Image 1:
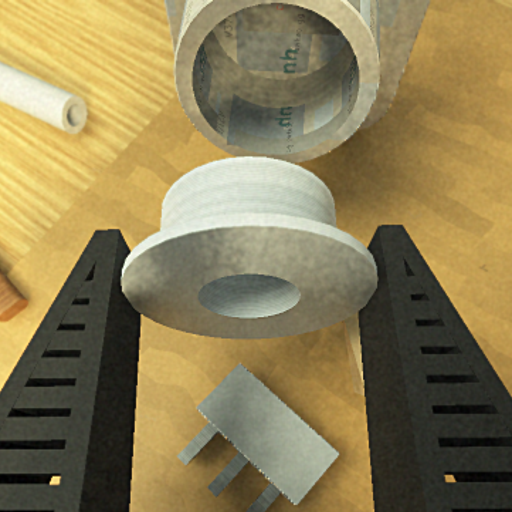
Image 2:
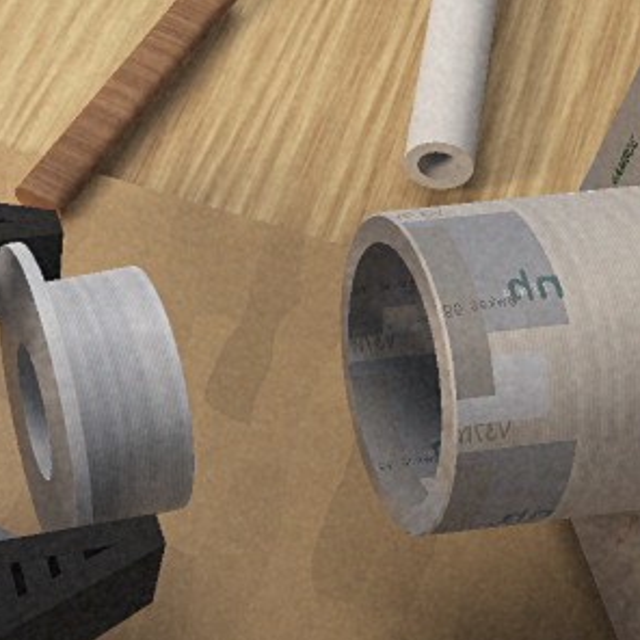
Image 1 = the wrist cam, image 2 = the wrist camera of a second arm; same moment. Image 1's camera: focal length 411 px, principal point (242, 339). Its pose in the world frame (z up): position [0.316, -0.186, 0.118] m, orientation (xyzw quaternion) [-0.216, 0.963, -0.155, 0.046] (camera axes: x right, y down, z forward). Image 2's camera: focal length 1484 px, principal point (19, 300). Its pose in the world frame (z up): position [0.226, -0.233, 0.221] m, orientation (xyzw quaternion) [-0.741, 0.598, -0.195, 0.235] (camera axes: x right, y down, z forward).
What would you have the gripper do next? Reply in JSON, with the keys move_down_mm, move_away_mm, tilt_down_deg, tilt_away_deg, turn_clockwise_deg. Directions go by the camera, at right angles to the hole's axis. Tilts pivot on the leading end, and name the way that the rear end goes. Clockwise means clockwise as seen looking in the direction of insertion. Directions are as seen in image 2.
{"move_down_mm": 1.8, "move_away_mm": -2.3, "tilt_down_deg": -5, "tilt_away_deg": 4, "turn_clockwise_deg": 0}
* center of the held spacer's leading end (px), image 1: (248, 220)
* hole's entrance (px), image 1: (274, 93)
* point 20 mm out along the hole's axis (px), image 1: (267, 166)
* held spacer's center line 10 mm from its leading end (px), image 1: (248, 264)
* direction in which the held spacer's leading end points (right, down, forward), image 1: [0.00, -0.94, 0.33]
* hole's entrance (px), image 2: (391, 374)
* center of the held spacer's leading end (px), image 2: (154, 387)
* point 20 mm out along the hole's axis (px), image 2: (249, 390)
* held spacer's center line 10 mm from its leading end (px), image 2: (84, 401)
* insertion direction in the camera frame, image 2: [0.99, -0.11, 0.09]
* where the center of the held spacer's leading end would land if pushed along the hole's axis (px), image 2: (383, 361)
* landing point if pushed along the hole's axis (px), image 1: (261, 96)
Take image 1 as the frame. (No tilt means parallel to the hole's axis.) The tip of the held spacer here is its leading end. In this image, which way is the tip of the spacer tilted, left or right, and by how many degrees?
Left, 6 degrees
